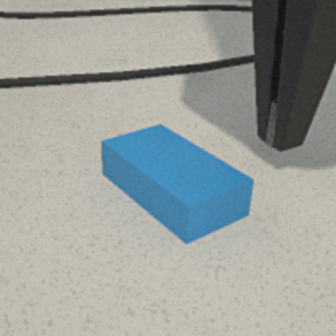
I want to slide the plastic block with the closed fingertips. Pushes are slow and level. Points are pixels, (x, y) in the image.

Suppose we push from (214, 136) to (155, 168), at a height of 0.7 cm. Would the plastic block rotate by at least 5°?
Yes.
